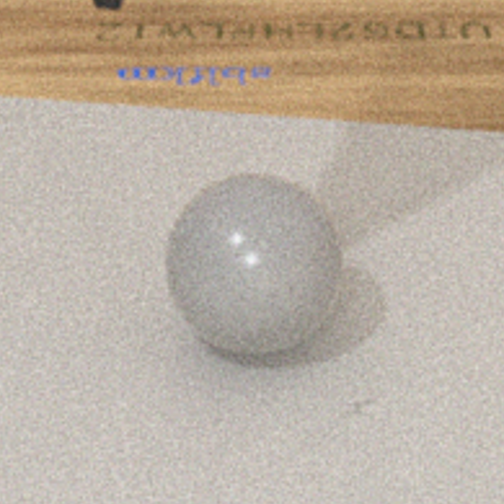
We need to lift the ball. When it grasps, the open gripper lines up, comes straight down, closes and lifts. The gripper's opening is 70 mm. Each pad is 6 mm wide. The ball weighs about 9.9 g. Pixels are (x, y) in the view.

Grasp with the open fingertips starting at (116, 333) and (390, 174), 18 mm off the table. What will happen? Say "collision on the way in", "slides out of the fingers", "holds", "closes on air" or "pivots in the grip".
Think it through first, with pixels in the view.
Way in: clear.
The fingers overlap it by 13 mm from their tips.
Width at the pads: 30 mm
Once gripped, the pads press on it about 10° from head-on.
Weight: about 9.9 g
Center of mass: (254, 262), 1 mm horizontally from the middle of where it's gripped
The pads can hold that.
Answer: holds
